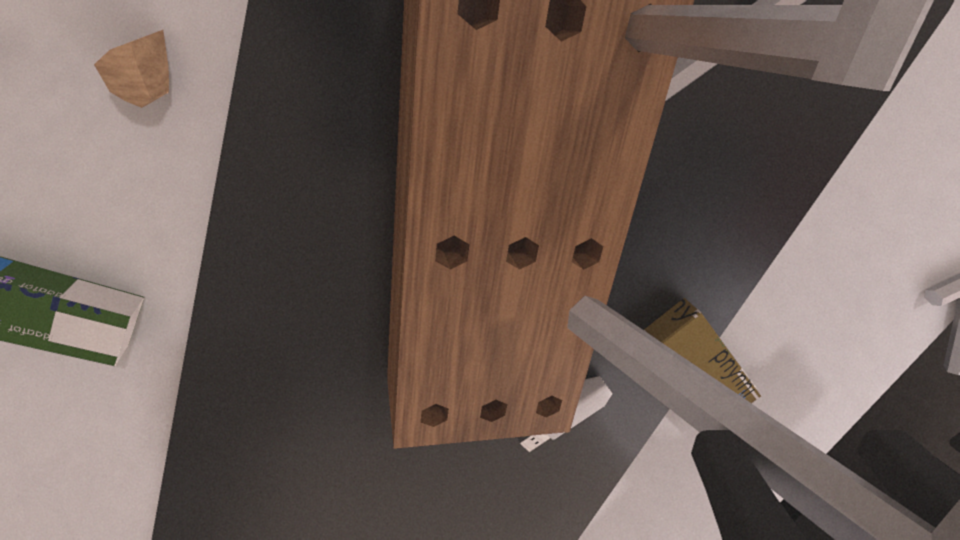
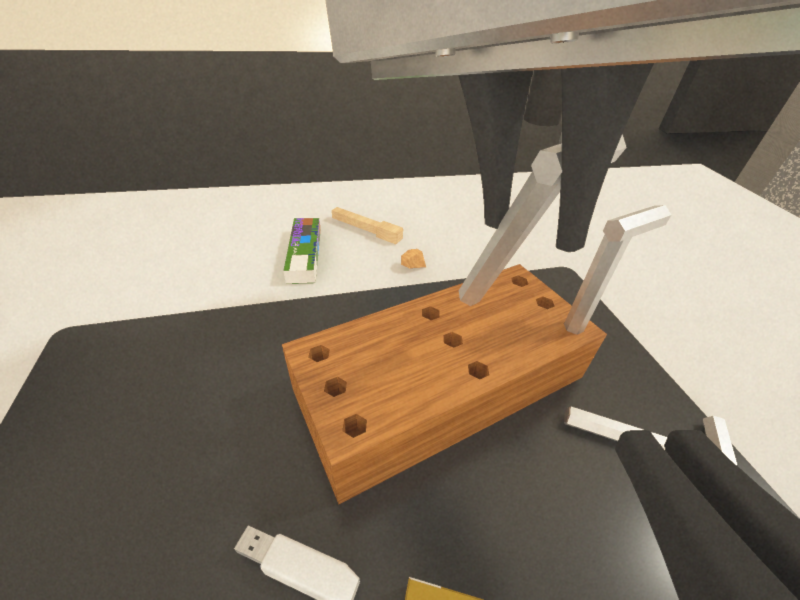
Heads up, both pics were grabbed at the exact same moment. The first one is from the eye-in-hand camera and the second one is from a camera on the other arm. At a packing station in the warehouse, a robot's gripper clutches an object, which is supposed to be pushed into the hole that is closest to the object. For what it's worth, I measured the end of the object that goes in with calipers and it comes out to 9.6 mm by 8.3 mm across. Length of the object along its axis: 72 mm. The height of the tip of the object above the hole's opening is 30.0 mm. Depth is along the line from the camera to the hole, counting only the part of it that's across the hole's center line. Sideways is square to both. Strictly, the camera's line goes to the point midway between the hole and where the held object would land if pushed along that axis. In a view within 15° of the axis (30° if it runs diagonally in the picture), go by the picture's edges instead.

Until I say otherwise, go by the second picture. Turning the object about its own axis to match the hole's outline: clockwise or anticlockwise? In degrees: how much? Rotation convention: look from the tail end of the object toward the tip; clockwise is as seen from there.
7 degrees clockwise
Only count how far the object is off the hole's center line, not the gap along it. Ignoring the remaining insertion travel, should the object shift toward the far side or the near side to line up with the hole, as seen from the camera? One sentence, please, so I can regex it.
It should shift toward the far side.
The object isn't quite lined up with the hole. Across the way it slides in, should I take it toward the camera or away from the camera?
away
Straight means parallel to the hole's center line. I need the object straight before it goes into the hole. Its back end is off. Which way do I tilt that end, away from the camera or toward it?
Away from the camera.
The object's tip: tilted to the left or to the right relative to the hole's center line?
left
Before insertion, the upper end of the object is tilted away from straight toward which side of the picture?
Right
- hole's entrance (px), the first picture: (522, 253)
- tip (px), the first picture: (580, 312)
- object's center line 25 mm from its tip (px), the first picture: (672, 379)
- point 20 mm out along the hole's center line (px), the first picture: (547, 290)
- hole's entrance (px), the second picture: (452, 339)
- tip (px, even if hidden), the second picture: (468, 296)
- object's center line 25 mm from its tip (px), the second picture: (493, 260)
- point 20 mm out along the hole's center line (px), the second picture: (458, 308)
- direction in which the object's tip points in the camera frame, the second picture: [-0.20, 0.51, 0.83]
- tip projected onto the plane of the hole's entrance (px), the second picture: (458, 345)
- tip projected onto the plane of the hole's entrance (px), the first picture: (536, 253)
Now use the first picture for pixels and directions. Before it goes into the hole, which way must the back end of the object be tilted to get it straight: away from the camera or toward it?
The back end must be tilted 12° toward the camera.
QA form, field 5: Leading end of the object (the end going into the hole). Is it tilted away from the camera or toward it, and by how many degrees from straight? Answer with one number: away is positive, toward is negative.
-12°
